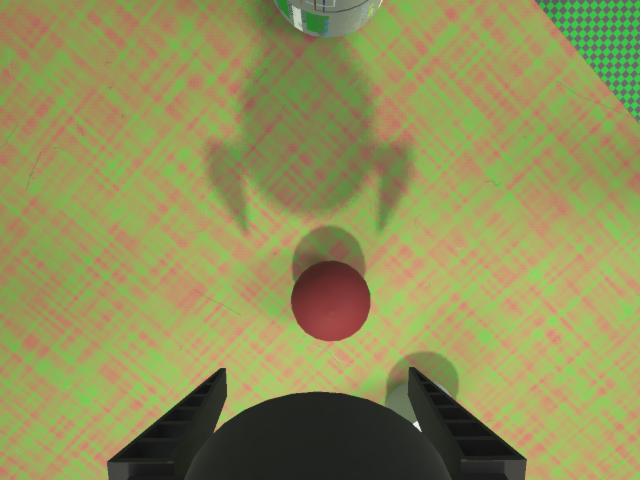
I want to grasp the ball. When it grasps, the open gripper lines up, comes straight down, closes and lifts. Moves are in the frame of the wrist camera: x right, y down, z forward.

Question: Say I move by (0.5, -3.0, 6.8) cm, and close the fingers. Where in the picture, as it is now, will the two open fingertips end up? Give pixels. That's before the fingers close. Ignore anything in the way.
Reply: (261, 293) and (389, 293)

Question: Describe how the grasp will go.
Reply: It's held firmly, and lifts cleanly.

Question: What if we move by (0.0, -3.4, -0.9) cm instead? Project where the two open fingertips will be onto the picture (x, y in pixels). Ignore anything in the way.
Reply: (221, 309) and (413, 309)

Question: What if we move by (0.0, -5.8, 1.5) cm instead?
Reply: (234, 252) and (401, 251)

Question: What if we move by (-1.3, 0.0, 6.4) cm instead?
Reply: (232, 342) and (363, 341)

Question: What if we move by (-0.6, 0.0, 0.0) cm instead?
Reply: (214, 381) and (395, 381)
